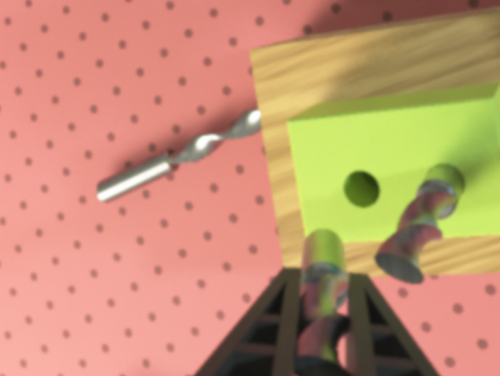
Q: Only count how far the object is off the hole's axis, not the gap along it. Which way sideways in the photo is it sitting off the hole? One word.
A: left

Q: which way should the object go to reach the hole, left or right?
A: right

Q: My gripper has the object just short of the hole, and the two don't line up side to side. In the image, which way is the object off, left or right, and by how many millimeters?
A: Left, 3 mm

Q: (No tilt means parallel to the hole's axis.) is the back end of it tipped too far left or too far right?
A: right

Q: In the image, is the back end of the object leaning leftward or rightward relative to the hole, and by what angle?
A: Rightward, 16.2°

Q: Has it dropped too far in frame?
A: Yes

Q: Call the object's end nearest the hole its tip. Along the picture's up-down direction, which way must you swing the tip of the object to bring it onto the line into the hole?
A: Upward

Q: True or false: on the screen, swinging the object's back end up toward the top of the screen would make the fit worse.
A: True

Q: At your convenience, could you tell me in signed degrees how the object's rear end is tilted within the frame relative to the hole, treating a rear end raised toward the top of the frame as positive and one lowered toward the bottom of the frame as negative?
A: +8.1°
